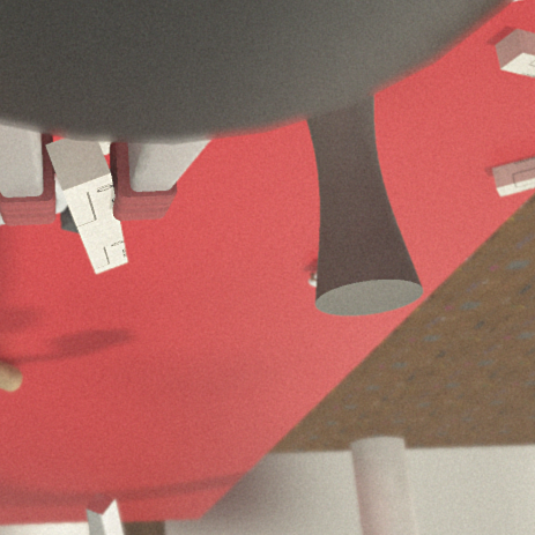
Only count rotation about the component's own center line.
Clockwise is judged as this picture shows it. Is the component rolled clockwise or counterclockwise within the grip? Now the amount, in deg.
17 degrees counterclockwise
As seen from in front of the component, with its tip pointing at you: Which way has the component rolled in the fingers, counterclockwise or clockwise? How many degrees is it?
17 degrees clockwise
